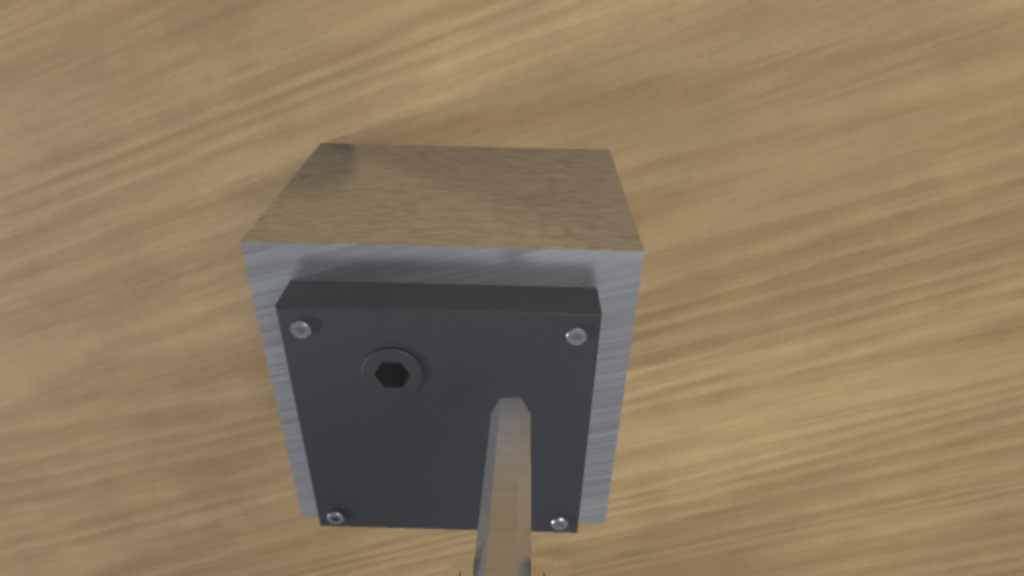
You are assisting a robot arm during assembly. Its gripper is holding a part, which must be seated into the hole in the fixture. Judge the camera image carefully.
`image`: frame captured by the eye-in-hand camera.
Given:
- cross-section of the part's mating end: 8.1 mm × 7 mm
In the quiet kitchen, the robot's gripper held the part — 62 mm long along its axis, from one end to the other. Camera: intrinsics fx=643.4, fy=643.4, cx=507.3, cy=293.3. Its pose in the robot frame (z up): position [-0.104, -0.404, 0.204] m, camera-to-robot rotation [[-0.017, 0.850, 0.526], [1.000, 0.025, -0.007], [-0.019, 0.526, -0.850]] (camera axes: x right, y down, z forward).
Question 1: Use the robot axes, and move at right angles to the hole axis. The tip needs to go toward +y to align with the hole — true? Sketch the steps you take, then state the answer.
Move to the right ≈ -27.3 mm, along [0.15, 0.99, 0.00]
Move further from the camera ≈ 10.8 mm, along [0.99, -0.15, 0.00]
y: -27.3 × 0.99 + 10.8 × -0.15 = -28.6 mm
Answer: No
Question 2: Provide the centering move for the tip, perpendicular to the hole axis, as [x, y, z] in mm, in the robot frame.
[6.7, -28.6, 0.0]
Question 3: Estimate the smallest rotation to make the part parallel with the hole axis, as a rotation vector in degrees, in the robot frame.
[-1, 15, 0]
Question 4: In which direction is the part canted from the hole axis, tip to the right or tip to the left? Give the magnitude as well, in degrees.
3° right
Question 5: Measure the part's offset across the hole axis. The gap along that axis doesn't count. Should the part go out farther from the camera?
Yes
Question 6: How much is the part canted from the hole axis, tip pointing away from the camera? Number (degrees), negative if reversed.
14
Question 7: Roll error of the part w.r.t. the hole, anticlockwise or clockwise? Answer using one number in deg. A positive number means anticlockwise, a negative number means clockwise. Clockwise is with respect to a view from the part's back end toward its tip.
2
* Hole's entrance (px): [392, 375]
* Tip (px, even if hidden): [510, 412]
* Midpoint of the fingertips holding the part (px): [503, 564]
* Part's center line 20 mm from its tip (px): [508, 464]
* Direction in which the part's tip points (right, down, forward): [0.03, -0.29, 0.96]
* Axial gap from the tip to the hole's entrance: 19.3 mm
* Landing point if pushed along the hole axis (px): [512, 355]
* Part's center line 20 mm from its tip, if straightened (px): [509, 486]
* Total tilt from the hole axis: 15°
